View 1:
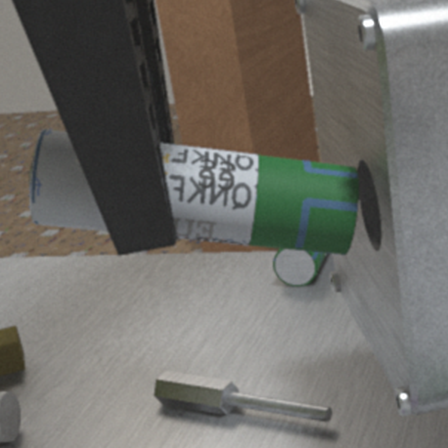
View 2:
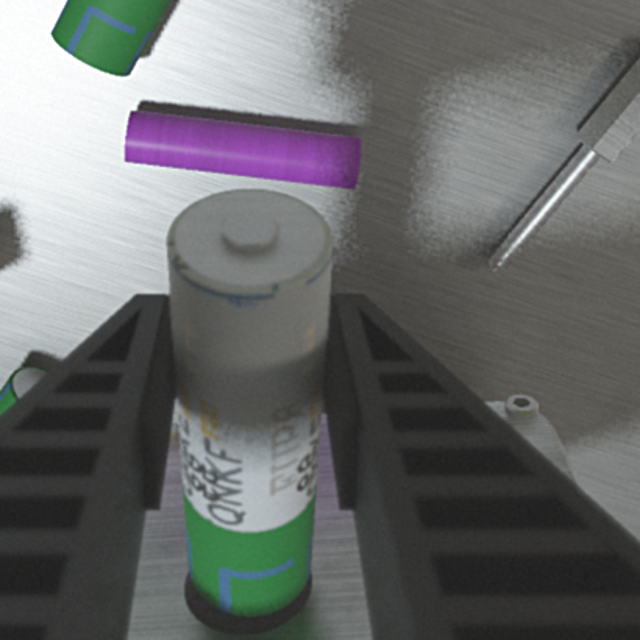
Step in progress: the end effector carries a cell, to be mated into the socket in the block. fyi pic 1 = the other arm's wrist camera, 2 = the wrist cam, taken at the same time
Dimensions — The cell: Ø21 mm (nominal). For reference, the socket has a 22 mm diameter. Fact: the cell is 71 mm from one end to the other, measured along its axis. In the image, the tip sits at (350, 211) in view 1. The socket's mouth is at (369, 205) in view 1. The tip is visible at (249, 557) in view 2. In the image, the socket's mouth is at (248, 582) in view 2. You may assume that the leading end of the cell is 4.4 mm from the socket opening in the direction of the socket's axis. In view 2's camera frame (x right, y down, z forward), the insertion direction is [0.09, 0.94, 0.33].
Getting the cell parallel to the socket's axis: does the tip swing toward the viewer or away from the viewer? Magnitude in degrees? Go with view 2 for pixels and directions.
16° toward
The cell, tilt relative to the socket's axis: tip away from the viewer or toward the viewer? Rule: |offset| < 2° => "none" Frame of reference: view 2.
Away
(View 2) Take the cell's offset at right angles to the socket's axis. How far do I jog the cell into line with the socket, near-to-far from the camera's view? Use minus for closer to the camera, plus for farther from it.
-0.8 mm
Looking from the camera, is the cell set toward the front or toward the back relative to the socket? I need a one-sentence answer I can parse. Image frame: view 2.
It is set toward the back.
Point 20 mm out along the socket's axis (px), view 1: (285, 220)
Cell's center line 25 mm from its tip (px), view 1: (244, 199)
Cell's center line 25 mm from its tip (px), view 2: (249, 463)
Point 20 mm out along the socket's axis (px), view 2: (236, 485)
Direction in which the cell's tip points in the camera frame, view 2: [0.00, 0.82, 0.57]
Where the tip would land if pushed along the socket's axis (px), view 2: (252, 578)
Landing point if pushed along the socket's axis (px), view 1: (368, 207)
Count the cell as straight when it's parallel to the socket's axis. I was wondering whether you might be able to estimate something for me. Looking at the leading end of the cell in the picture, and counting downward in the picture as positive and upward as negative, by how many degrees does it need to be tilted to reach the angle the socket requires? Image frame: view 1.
-16°
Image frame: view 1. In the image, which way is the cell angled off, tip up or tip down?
Tip down
